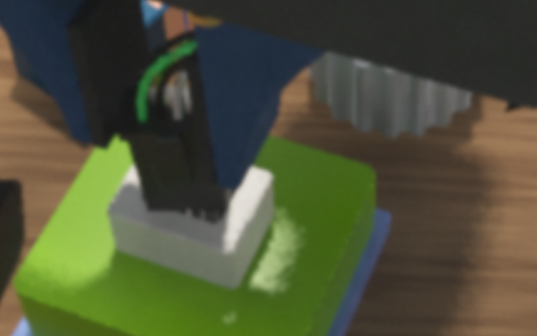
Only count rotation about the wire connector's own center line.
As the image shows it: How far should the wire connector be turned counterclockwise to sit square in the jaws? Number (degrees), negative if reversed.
-22
